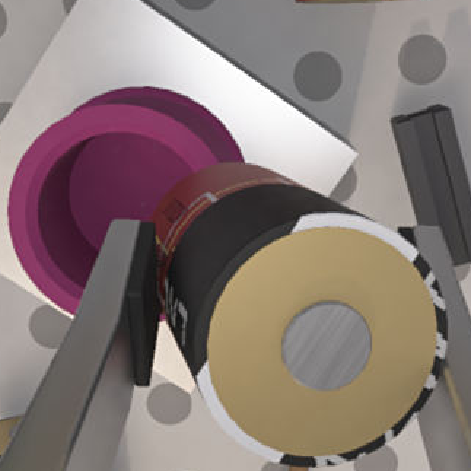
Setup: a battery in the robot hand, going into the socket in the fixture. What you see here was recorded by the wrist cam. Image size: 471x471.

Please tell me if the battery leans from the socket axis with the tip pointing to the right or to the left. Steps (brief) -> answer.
Tip at (233, 252)
50 mm back along its center line: (303, 322)
If it were straight, that would be at (217, 328)
The difference has a component of 85.9 px to the right
At about 7.47 px/mm, that's 85.9 / 7.47 = 11.5 mm
Its back end leans asin(11.5 / 50) = 13° that way, so its tip points to the left
=> left
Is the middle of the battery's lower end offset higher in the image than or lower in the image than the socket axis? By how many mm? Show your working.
Tip at (233, 252), socket at (121, 219)
Gap along the axis ≈ 17.5 mm
Pushed straight in, it lands at (237, 235)
Its miss has a component of 16.3 px toward the bottom of the picture
Scale that way ≈ 4.97 px/mm
Offset = 16.3 / 4.97 = 3.3 mm
=> 3.3 mm lower
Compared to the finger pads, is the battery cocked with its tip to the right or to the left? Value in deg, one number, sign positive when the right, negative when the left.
-13
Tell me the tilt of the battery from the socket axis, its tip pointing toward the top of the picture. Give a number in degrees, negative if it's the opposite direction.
0
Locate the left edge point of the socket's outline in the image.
(35, 219)
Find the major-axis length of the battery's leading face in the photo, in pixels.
181
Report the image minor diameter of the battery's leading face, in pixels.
174
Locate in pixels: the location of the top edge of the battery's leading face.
(232, 162)
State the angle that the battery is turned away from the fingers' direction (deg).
28
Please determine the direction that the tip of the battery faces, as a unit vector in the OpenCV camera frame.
[-0.25, -0.23, 0.94]
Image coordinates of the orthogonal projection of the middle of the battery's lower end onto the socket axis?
(106, 235)
